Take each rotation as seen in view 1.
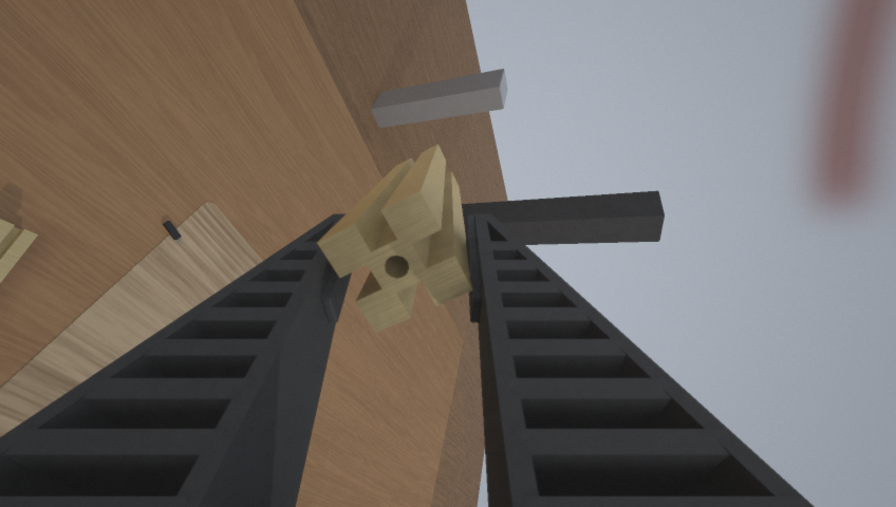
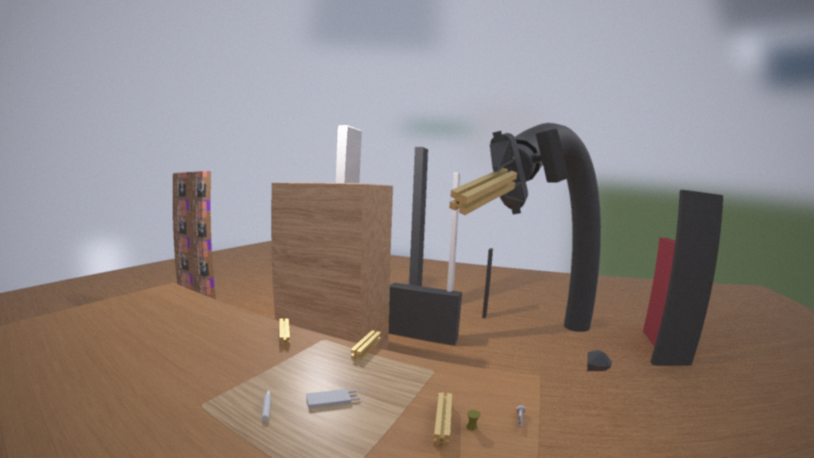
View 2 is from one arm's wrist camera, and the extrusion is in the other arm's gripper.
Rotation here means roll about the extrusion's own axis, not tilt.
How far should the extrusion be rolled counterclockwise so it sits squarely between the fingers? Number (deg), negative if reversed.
-26.4
